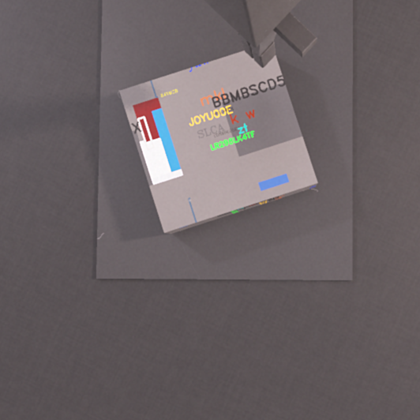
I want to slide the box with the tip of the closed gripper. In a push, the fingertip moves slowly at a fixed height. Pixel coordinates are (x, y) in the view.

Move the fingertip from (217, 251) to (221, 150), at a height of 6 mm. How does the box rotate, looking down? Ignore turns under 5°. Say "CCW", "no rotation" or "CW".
no rotation
